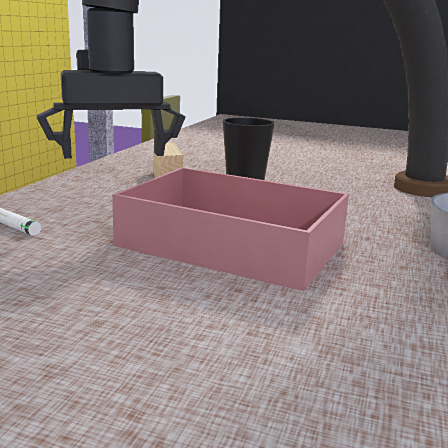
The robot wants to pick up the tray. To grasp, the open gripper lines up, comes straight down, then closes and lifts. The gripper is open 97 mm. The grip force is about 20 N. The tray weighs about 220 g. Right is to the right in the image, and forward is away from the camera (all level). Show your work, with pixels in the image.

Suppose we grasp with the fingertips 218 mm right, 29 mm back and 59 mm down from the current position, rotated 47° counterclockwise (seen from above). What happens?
Open fingertips: [285, 230] and [311, 207]
Their height above the table: 21 mm
Way in: clear.
The fingers overlap it by 36 mm from their tips.
Width at the pads: 5 mm
Once gripped, the pads press on it head-on.
Weight: about 220 g
Center of mass: [232, 227], 88 mm horizontally from the middle of where it's gripped
The pads can hold that.
Answer: It's held firmly, and lifts cleanly.
